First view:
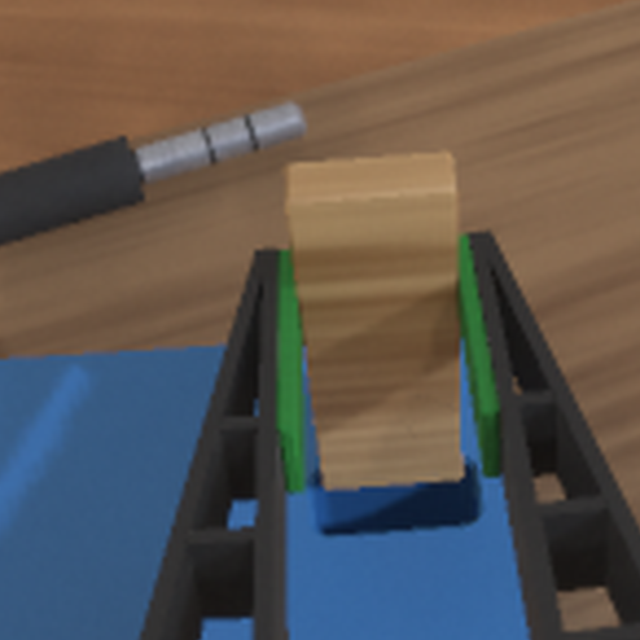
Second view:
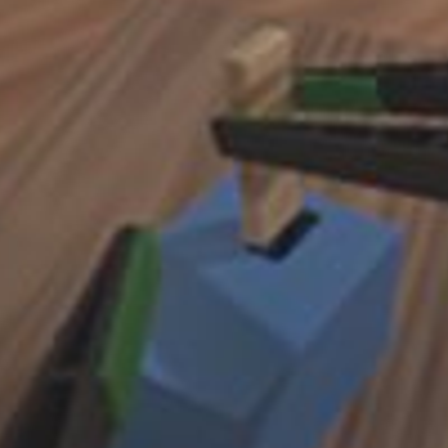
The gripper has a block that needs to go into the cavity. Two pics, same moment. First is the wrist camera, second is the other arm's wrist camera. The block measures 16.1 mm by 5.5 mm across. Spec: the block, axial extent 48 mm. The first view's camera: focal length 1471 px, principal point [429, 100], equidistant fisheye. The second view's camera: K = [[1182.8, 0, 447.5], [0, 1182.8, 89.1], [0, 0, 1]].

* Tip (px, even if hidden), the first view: [391, 468]
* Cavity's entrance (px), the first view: [394, 496]
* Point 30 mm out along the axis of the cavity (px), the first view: [382, 357]
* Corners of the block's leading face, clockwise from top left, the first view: [326, 457], [453, 447], [457, 478], [327, 489]
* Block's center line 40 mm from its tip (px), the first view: [373, 230]
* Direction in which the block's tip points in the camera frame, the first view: [0.03, 0.76, 0.65]
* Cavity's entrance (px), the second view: [285, 232]
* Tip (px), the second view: [272, 225]
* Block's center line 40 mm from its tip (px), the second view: [259, 74]
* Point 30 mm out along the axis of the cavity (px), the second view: [290, 126]
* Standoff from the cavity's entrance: 0.05 cm
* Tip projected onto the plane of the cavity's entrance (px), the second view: [272, 227]
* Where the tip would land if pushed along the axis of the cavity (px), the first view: [391, 470]
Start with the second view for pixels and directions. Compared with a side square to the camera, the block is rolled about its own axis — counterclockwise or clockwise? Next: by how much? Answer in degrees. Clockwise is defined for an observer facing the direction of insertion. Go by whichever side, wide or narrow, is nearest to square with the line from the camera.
Clockwise, 36 deg
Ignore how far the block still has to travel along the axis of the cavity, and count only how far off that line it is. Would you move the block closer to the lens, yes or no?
Yes
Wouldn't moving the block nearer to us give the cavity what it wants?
Yes
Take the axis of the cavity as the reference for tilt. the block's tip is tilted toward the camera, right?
yes
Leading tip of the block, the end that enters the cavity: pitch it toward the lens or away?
Away
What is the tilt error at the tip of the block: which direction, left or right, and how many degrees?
Right, 6°
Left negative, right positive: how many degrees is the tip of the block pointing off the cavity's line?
6°
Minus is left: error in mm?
-3.1 mm
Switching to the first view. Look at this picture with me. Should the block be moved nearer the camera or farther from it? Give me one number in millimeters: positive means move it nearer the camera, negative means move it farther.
+3.5 mm
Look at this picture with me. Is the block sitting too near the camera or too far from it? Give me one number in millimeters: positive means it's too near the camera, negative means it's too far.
-3.5 mm
